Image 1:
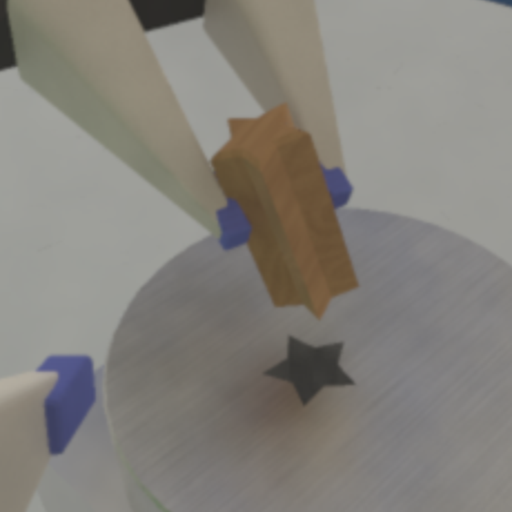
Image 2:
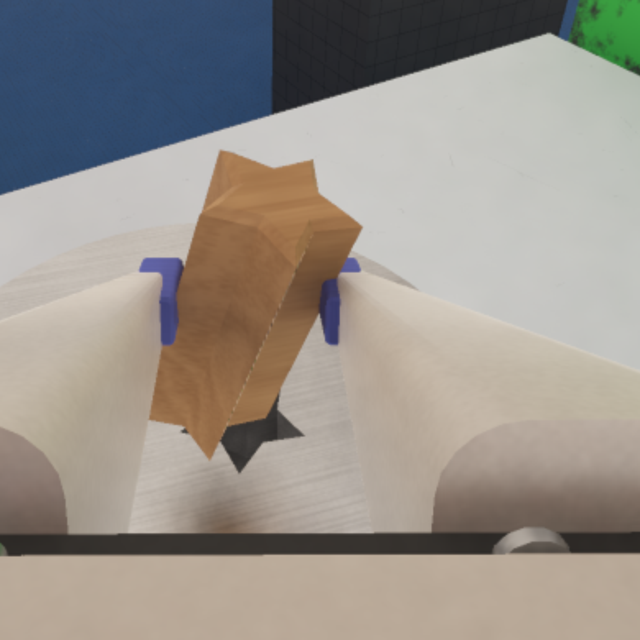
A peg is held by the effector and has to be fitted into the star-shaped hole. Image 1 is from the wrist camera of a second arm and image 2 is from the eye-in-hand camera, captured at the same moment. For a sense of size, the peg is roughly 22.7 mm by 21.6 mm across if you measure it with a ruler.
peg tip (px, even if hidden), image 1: [316, 289]
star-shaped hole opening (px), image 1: [311, 367]
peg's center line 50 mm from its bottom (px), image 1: [259, 140]
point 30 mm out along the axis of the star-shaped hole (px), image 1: [314, 287]
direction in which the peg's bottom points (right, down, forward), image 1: [0.25, 0.61, 0.75]
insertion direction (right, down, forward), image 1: [-0.03, 0.67, 0.74]
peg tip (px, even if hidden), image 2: [201, 403]
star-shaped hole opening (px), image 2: [243, 417]
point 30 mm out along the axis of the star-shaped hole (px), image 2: [239, 313]
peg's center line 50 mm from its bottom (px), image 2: [277, 206]
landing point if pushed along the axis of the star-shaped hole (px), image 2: [206, 459]
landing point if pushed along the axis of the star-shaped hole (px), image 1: [314, 334]
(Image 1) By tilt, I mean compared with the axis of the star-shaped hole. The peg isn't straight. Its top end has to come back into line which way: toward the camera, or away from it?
away
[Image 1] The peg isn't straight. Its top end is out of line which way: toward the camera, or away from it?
toward
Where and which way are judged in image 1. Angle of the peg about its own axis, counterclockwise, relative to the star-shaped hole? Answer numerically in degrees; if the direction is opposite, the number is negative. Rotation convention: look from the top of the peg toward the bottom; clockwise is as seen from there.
12.4
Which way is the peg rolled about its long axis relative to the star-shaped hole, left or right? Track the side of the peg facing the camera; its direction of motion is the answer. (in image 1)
right
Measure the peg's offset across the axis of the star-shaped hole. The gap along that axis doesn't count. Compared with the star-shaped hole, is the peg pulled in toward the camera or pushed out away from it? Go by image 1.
Pushed out
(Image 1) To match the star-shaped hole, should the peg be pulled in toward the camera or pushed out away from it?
Pulled in
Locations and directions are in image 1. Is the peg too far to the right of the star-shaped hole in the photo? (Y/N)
Y
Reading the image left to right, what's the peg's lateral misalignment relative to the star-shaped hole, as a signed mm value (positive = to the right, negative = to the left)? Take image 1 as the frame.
+0.6 mm
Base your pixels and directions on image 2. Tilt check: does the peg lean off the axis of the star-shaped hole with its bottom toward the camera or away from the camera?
away
